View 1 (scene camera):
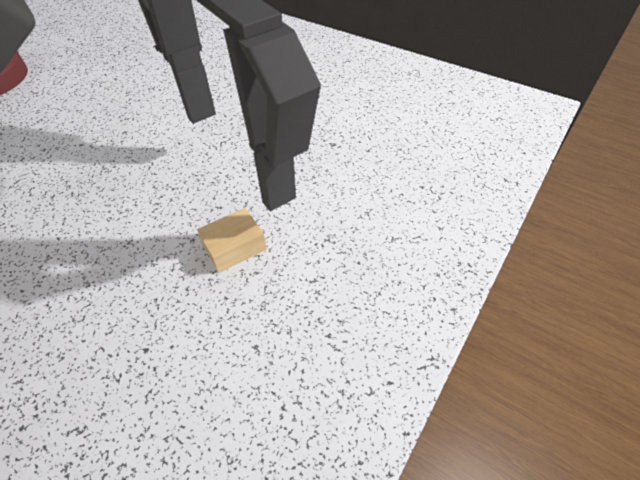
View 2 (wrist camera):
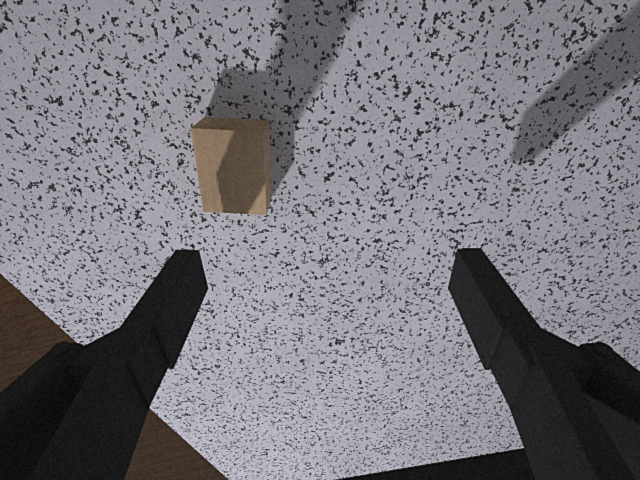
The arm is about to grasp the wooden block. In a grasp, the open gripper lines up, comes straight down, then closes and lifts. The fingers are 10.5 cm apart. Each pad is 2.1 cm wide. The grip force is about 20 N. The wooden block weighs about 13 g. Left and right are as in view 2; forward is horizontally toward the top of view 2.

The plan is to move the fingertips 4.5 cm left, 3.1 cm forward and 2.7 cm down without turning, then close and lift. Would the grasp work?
Yes.

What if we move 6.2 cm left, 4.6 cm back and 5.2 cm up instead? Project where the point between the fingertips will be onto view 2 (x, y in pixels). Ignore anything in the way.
[159, 451]

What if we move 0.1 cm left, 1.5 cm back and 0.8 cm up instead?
[325, 308]

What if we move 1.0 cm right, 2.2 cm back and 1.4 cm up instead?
[349, 329]

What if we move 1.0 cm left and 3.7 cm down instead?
[308, 224]

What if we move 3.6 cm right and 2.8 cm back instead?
[404, 318]

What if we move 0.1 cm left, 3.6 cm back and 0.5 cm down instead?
[324, 320]

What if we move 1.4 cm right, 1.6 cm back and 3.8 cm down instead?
[351, 249]
